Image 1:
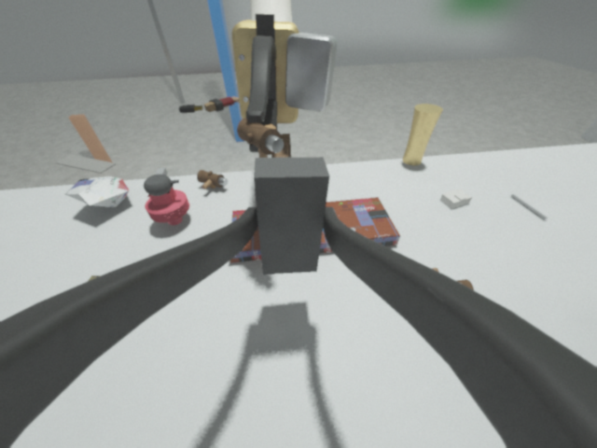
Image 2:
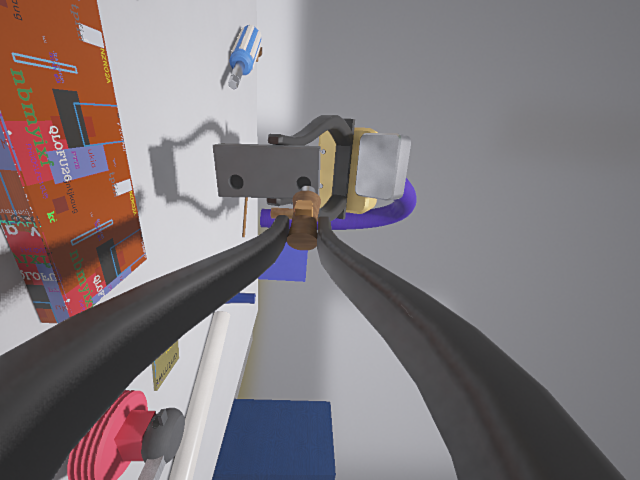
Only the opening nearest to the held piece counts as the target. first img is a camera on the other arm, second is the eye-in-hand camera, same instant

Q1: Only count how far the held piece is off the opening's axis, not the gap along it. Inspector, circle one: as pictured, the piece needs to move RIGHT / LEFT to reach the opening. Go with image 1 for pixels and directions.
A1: Left

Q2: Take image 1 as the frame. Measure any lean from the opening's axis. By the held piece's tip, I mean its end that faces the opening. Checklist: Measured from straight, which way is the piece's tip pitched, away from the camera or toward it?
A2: The tip is pitched 2° toward the camera.

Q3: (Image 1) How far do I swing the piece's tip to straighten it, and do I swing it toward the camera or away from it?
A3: 2°, away from the camera

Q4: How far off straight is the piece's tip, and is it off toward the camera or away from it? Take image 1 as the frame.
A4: 2°, toward the camera

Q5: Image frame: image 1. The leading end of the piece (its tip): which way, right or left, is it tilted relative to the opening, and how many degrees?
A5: Right, 34°

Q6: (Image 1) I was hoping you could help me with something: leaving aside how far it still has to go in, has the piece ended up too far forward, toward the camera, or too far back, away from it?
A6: forward

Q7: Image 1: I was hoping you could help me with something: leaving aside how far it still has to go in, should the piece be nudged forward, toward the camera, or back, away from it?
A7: back

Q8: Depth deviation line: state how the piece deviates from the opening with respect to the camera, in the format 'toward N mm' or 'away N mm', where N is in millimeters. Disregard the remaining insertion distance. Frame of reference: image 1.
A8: toward 3.0 mm
